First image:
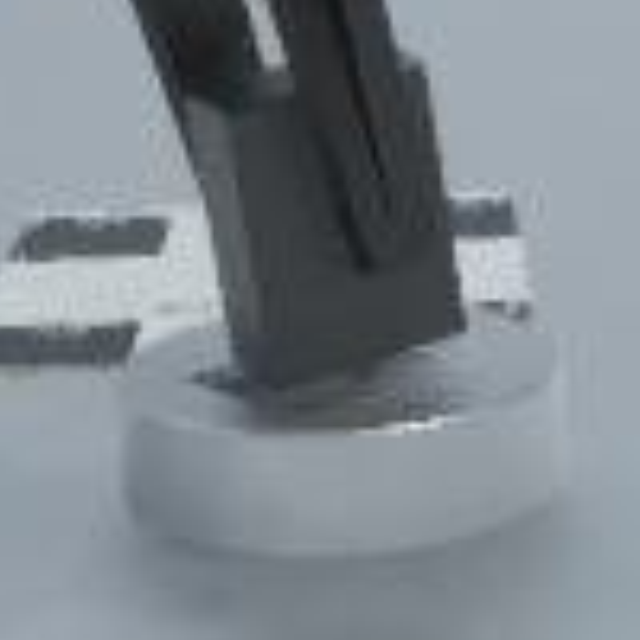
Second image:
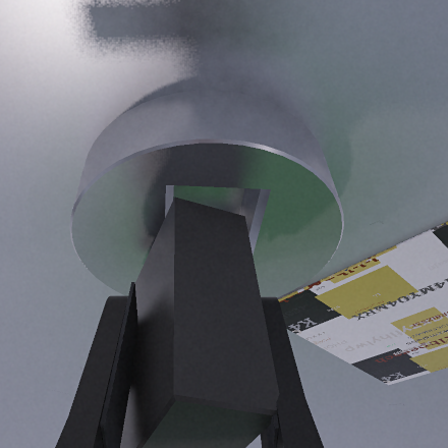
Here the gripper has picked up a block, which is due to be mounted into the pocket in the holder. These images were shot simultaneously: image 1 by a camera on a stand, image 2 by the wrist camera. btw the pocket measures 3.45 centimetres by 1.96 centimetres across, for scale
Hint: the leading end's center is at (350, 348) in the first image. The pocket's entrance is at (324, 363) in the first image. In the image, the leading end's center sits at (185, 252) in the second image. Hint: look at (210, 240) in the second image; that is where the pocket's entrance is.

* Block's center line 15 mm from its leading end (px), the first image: (334, 255)
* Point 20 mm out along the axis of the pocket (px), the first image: (317, 236)
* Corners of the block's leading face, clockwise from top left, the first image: (237, 363), (420, 306), (464, 333), (276, 392)
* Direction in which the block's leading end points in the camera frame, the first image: [0.15, 0.95, 0.28]
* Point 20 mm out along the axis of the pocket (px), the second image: (214, 315)
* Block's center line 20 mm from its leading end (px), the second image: (187, 324)
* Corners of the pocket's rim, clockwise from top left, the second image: (173, 191), (261, 194), (239, 279), (169, 277)
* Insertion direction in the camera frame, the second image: [-0.01, -0.69, 0.73]
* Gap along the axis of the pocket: 3.6 mm
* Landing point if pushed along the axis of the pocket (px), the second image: (185, 240)
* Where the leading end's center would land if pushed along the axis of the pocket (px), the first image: (352, 371)
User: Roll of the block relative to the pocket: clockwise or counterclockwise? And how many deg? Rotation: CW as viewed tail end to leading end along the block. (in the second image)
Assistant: 17° clockwise
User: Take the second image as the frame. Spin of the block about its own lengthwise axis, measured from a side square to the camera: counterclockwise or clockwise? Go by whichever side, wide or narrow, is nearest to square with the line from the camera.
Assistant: Clockwise
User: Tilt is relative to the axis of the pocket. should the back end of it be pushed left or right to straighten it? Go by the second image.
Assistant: left
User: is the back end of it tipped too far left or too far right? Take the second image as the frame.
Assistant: right
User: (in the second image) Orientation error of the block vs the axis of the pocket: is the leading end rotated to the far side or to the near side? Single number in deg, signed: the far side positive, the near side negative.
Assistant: 7
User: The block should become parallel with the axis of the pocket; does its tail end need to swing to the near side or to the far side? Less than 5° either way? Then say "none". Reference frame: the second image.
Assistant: Far side
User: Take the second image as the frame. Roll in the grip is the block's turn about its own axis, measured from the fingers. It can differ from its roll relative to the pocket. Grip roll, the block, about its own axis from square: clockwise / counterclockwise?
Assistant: Clockwise
